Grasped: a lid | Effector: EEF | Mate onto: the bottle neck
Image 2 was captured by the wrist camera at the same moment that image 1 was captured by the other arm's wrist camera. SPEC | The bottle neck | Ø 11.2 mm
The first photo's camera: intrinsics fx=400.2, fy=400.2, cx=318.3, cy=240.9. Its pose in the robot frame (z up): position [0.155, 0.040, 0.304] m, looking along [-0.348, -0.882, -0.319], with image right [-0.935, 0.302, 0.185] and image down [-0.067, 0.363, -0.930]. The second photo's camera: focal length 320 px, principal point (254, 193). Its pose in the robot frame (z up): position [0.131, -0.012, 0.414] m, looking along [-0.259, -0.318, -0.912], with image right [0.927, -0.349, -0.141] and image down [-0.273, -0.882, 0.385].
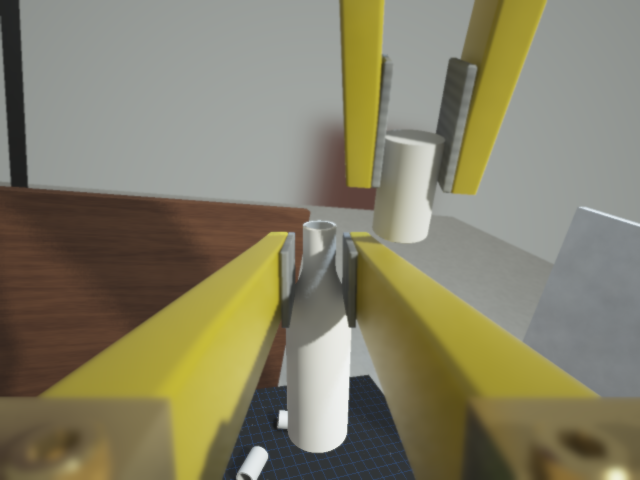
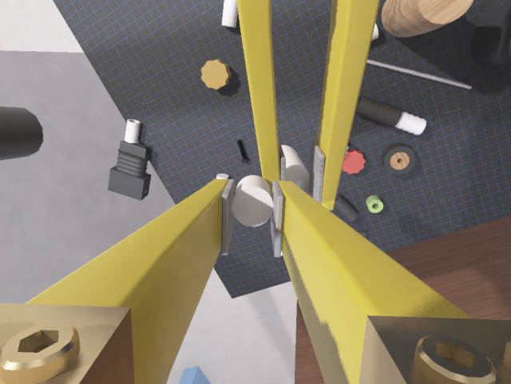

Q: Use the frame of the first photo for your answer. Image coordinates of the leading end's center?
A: (399, 230)
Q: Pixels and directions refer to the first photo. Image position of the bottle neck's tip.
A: (319, 225)
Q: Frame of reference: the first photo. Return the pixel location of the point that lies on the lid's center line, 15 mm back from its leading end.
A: (406, 183)
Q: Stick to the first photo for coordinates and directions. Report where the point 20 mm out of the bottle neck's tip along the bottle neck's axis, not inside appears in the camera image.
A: (320, 164)
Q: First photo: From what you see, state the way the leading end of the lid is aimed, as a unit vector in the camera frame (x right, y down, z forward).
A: [-0.04, 0.87, 0.49]
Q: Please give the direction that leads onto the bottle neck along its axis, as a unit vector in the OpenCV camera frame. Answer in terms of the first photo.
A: [-0.01, 0.95, 0.32]
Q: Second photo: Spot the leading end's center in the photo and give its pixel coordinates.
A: (253, 191)
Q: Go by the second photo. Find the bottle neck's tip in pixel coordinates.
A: (301, 209)
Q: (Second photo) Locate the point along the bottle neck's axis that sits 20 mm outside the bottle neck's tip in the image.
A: (309, 228)
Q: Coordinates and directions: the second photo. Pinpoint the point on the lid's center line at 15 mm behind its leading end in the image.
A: (252, 199)
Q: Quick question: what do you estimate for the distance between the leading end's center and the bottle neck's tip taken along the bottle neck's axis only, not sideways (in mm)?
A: 2.0
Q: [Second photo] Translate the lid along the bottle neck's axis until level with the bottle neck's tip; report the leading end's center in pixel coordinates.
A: (253, 190)
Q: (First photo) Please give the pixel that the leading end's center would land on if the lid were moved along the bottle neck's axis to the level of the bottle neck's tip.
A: (398, 236)
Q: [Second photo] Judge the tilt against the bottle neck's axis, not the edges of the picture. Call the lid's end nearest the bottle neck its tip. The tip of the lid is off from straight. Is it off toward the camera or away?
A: away
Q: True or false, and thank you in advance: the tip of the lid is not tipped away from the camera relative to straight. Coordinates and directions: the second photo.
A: False
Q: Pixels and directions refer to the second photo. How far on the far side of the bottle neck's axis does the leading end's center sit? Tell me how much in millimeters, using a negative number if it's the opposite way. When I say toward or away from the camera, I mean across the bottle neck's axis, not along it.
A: -16.4
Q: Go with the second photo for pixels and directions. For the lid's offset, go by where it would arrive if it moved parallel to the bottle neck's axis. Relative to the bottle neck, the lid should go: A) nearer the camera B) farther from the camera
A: B
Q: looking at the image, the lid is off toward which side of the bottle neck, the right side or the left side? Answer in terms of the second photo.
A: the left side
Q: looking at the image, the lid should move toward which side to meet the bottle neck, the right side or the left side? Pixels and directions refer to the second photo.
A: the right side
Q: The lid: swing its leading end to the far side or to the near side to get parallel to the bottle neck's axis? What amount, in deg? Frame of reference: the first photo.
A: 10.1 degrees to the near side
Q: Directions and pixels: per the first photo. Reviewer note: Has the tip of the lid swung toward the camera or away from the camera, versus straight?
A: The tip has swung 10.1° away from the camera.
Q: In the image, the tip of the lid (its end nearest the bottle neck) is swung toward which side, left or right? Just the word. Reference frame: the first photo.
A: left
